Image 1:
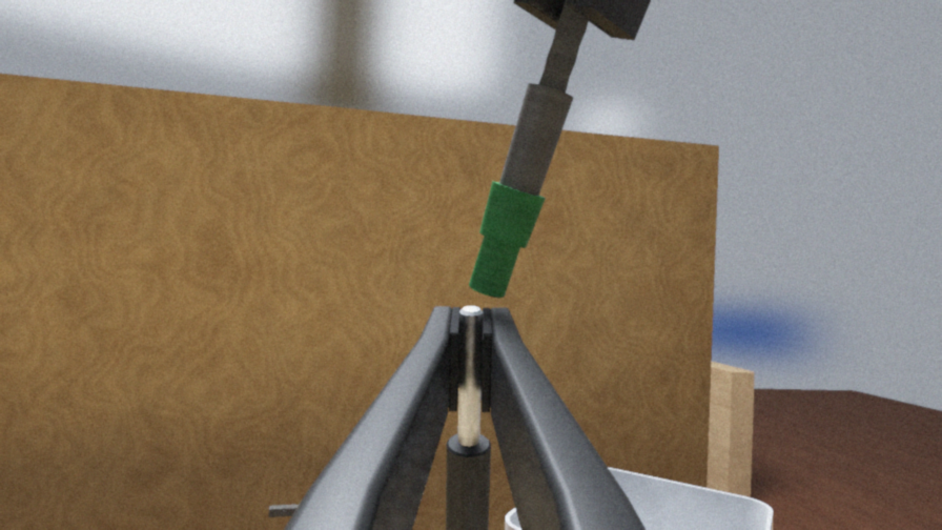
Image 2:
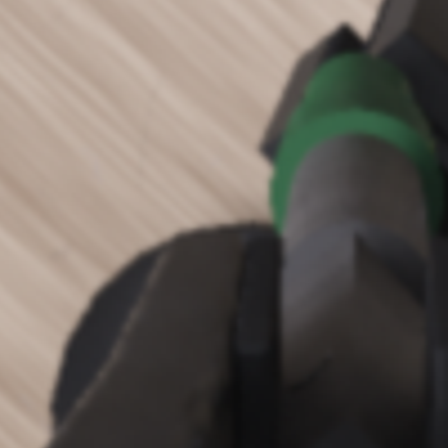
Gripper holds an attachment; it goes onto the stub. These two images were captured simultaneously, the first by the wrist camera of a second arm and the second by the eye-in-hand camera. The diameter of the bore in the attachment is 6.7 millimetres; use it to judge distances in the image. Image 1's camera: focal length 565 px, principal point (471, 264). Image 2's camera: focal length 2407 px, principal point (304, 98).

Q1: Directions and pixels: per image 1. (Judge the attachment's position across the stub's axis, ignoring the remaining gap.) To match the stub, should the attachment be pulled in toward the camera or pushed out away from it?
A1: Pulled in
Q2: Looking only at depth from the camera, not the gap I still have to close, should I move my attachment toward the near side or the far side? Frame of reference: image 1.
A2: Toward the near side.
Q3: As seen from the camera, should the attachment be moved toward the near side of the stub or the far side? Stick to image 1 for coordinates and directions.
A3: near
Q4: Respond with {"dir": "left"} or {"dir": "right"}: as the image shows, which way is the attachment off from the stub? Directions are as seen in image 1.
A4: {"dir": "right"}
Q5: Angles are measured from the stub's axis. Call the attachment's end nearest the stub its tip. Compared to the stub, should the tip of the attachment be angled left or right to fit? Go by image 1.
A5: Right.
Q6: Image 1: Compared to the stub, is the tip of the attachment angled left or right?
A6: Left.
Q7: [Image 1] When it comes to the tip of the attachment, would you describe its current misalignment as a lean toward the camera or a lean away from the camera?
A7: Toward
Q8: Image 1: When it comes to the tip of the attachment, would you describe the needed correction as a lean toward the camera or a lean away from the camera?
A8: Away
